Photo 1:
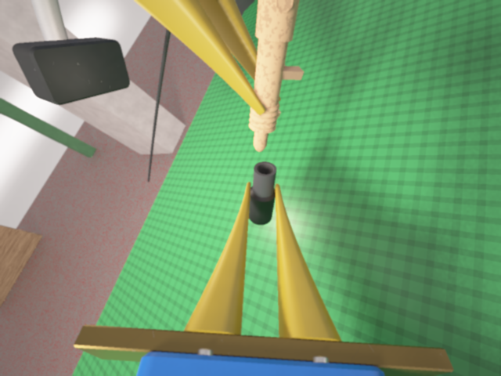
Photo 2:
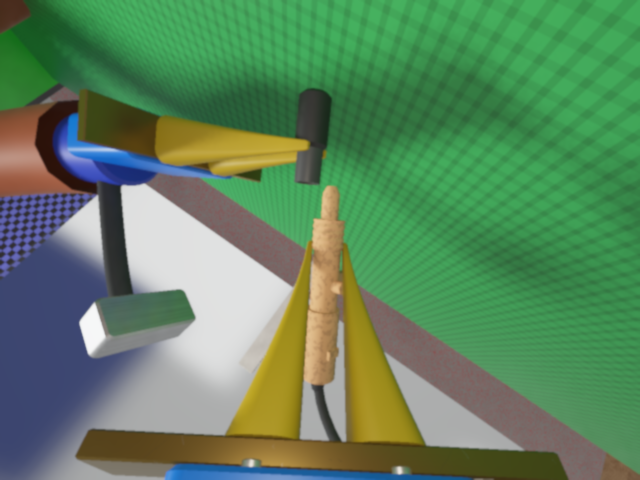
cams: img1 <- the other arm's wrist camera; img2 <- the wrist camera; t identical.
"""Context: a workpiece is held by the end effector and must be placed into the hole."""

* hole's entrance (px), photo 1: (265, 168)
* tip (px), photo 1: (259, 149)
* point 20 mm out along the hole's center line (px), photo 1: (269, 134)
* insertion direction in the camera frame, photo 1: [-0.04, 0.71, 0.70]
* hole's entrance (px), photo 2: (307, 183)
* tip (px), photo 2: (332, 186)
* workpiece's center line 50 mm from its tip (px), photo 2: (323, 301)
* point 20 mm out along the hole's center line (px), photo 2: (302, 227)
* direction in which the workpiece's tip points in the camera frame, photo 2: [0.07, -0.99, -0.10]
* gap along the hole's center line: 1 mm
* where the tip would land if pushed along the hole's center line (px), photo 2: (332, 183)
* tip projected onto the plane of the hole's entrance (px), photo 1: (259, 151)

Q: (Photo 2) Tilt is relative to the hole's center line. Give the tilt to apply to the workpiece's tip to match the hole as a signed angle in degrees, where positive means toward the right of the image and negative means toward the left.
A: +2°

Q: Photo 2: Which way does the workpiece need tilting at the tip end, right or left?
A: Right

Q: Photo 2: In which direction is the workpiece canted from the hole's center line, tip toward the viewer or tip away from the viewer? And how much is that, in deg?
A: toward, 2°

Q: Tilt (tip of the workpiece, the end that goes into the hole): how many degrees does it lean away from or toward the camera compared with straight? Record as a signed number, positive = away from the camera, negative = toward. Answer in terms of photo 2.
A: -2°

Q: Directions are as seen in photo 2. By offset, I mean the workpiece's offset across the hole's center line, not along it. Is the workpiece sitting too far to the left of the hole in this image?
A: No

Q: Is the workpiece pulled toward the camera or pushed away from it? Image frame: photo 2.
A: pulled

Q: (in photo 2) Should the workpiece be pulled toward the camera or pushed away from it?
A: pushed
